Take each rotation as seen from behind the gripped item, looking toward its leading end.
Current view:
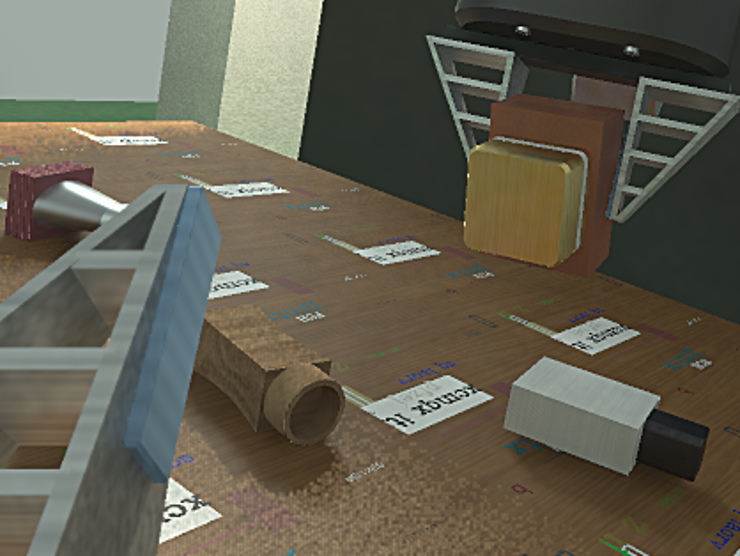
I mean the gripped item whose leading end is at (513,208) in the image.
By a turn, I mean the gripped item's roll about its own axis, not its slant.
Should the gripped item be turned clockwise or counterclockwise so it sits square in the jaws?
counterclockwise
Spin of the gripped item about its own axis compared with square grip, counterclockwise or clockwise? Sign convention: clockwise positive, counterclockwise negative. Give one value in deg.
4
